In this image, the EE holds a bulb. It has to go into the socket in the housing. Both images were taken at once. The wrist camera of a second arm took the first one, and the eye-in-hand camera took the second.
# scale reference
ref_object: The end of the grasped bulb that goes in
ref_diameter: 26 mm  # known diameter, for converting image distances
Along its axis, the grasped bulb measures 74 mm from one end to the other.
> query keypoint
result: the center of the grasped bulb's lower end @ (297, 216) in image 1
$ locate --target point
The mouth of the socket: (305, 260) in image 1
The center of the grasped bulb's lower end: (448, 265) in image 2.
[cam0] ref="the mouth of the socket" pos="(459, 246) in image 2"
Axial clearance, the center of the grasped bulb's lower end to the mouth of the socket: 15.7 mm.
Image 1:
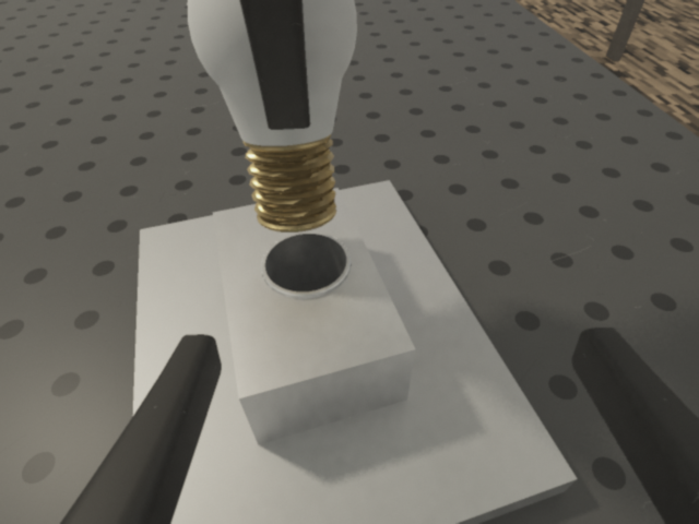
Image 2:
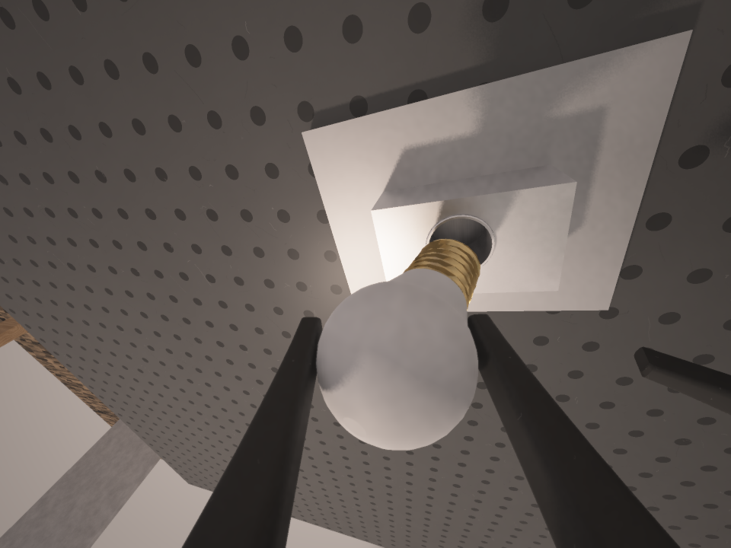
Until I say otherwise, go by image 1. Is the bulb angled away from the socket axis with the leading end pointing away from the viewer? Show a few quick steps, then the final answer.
If it were straight, the bulb would be seen about 50° from end-on
It's seen about 66° from end-on
Its back end leans 66 - 50 = 16° away from the viewer, so its leading end points toward the viewer
=> No

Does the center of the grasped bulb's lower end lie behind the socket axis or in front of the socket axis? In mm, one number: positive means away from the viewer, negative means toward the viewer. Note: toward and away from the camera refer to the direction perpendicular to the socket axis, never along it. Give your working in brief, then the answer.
Image 1: leading end at (297, 216), socket at (305, 260)
Image 2: leading end at (448, 265), socket at (459, 246)
Let g be the gap along the axis, d the offset away from image 1's camera, and s the offset to the right in image 1
s ≈ -1.0 mm
In image 1 it looks 14.5 mm out along the axis: 0.7 g + 0.71 d = 14.5
In image 2 it looks -4.9 mm across the axis (right is positive): -0.99 d + 0.16 s = -4.9
Solving: g = 15.9 mm, d = 4.8 mm
=> 4.8

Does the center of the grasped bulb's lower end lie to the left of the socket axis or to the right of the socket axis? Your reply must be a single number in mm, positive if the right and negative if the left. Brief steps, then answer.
Leading end at (297, 216), socket at (305, 260)
Gap along the axis ≈ 15.7 mm
Pushed straight in, it lands at (301, 251)
Its miss has a component of 2.8 px to the left
Scale that way ≈ 2.97 px/mm
Offset = 2.8 / 2.97 = 0.9 mm
=> -0.9
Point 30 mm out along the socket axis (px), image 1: (296, 187)
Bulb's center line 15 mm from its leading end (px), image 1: (291, 170)
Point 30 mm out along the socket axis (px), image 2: (462, 284)
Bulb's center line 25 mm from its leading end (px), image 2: (428, 299)
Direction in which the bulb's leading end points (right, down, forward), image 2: [0.50, -0.49, 0.71]
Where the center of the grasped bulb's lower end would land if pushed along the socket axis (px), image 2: (448, 248)

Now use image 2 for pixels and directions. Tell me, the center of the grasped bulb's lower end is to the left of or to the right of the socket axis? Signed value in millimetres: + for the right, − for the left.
-4.9
